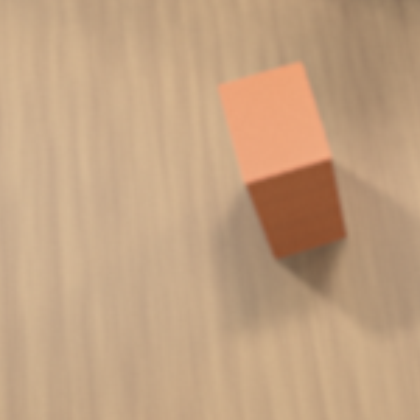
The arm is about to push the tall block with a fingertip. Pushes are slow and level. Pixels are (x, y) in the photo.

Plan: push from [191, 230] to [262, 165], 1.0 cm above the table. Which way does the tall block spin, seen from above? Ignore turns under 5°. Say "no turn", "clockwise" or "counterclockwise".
clockwise
